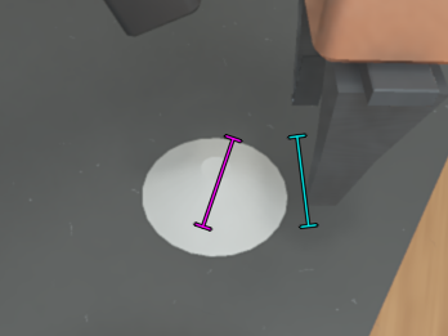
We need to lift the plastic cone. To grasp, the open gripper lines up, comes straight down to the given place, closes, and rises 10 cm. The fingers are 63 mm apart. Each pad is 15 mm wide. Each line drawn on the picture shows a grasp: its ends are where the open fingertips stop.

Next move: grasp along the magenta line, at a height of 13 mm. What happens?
It slips out of the fingers as they lift.
